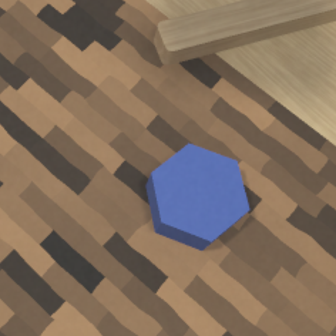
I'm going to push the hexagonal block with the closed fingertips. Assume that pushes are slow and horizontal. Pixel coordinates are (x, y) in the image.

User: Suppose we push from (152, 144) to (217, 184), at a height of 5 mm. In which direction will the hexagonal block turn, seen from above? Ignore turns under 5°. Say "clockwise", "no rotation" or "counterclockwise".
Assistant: clockwise
